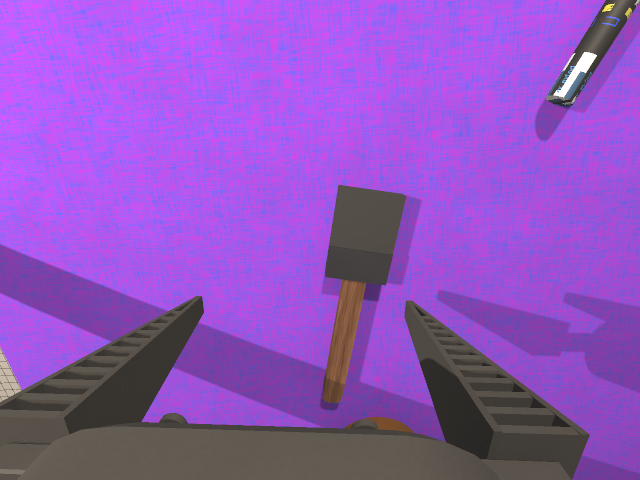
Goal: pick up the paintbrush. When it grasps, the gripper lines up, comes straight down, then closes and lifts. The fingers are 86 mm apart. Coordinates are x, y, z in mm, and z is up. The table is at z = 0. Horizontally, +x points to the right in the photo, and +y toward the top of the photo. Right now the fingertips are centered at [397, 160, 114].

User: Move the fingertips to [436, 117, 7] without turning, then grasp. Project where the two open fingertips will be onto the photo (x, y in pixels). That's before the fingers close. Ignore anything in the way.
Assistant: [310, 281] and [416, 283]

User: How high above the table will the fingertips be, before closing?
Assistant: 7 mm

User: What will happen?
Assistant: It's held firmly, and lifts cleanly.

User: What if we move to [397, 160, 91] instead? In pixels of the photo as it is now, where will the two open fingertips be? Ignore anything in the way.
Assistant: [221, 279] and [393, 283]

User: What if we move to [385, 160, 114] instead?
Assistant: [174, 303] and [375, 308]

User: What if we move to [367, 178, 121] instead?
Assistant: [114, 269] and [333, 273]

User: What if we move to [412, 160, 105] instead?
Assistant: [243, 294] and [433, 298]
